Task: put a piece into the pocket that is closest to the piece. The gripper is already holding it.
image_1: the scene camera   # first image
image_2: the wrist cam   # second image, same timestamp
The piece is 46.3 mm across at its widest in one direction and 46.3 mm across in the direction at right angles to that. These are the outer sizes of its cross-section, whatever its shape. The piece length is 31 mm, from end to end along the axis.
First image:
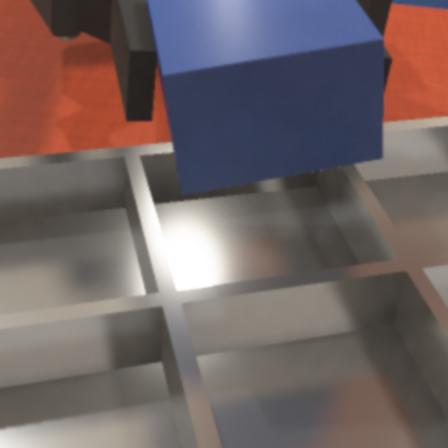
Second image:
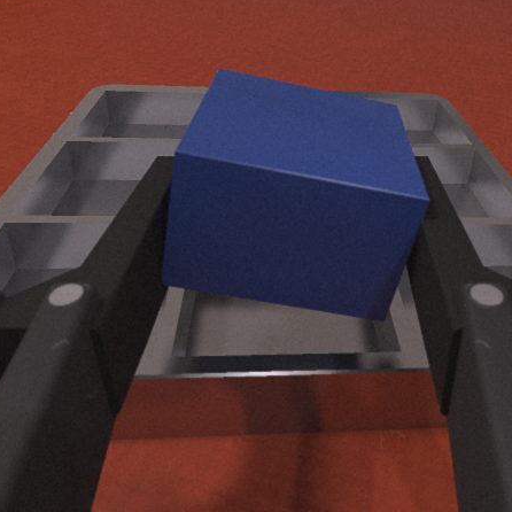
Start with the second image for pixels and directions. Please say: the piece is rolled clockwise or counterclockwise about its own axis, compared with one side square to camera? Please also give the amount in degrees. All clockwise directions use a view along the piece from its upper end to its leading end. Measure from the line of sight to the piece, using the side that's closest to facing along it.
4 deg counterclockwise
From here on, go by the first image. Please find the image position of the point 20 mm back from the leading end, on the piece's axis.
(257, 52)
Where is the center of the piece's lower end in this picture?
(263, 123)
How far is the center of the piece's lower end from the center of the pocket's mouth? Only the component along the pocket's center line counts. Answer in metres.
0.0190 m
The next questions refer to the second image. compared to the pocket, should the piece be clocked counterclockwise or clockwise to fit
counterclockwise
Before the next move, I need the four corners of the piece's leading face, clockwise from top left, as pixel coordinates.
(204, 173), (366, 204), (384, 322), (160, 285)
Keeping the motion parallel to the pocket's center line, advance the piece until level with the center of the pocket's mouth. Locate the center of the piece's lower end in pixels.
(279, 297)
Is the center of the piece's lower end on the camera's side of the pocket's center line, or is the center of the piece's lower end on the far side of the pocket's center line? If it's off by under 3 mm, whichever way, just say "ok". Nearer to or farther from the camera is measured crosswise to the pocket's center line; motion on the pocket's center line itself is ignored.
camera's side
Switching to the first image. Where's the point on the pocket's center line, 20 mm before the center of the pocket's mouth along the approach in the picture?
(266, 137)
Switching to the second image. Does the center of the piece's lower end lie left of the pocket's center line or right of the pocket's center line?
left
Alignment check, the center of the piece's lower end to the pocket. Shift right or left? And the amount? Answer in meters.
0.0013 m right
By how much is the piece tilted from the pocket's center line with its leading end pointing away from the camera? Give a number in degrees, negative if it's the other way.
0
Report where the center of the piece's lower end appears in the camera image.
(281, 237)
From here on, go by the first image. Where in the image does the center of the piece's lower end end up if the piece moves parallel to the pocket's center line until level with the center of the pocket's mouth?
(257, 185)
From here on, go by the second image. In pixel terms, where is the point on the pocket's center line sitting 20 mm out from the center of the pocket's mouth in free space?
(287, 217)
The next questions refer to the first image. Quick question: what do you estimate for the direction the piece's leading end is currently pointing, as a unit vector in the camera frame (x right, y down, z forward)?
[0.09, 0.83, 0.55]
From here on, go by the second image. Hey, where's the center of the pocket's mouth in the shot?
(285, 278)
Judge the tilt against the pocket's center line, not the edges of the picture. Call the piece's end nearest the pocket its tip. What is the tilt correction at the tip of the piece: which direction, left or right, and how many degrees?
Right, 9°
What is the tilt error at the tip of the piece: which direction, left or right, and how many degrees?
Left, 9°
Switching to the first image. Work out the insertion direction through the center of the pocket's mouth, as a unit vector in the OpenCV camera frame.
[-0.06, 0.84, 0.53]
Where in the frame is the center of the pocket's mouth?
(259, 203)
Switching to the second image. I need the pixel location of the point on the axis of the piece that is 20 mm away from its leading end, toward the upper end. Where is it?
(298, 166)
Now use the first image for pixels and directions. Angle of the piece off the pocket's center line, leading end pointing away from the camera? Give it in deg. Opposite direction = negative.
2
